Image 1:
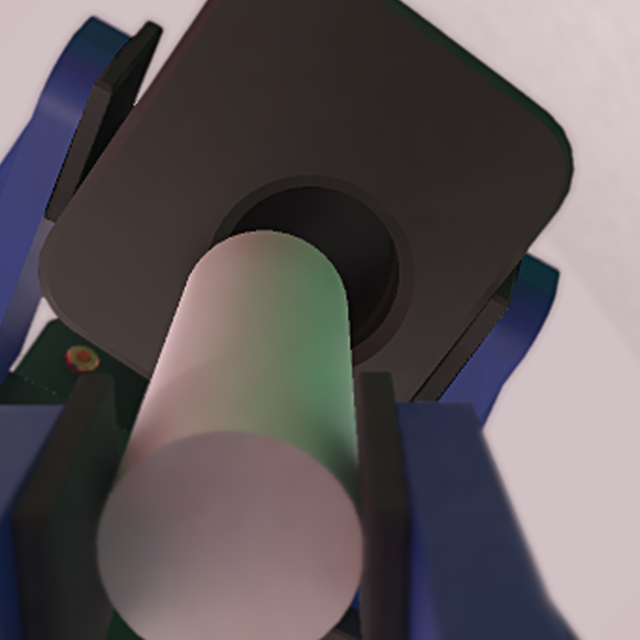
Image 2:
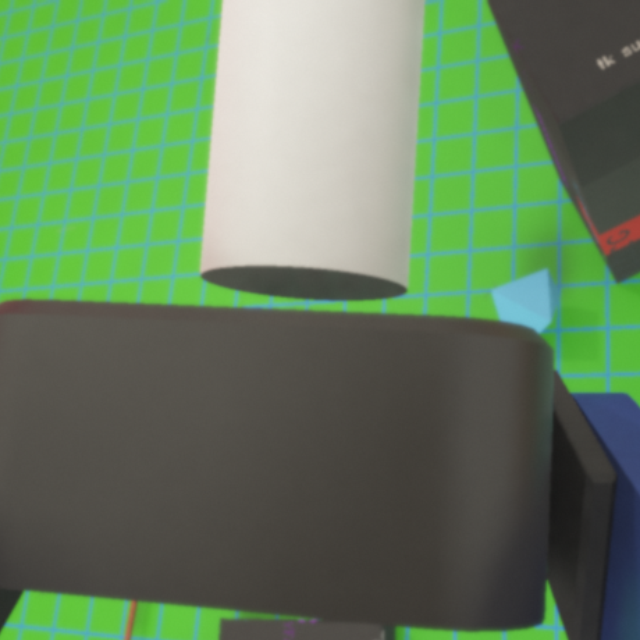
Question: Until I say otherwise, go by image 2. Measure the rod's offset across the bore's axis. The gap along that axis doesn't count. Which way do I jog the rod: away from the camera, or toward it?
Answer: away

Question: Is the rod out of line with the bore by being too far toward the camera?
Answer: Yes

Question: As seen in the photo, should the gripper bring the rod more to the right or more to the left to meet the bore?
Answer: It should bring it more to the right.
